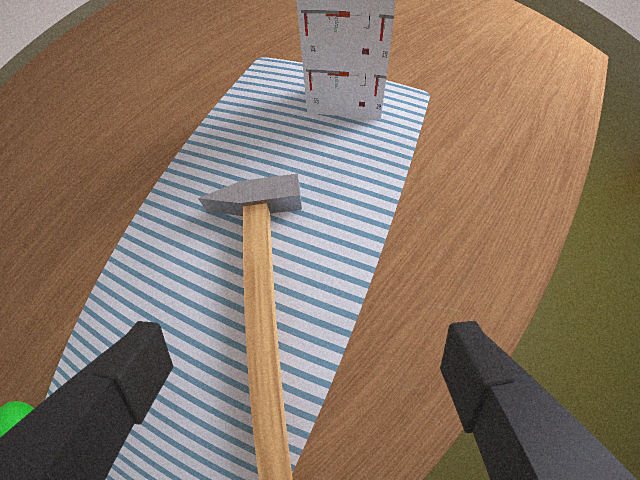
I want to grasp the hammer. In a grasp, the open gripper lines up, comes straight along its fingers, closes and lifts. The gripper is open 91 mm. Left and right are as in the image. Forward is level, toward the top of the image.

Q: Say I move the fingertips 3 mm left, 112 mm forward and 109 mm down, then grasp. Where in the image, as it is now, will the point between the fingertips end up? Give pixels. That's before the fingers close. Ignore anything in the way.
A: [313, 214]

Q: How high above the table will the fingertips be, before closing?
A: 11 mm

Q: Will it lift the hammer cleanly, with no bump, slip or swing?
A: No

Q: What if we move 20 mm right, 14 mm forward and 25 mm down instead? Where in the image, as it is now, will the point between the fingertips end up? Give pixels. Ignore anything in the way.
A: [358, 323]

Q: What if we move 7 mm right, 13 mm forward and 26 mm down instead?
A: [324, 326]

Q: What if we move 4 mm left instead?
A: [286, 353]

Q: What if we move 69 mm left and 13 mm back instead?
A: [110, 373]

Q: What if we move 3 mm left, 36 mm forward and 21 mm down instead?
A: [299, 269]

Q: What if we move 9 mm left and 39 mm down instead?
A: [288, 362]

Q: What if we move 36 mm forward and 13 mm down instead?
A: [305, 261]

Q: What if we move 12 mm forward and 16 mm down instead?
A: [305, 326]
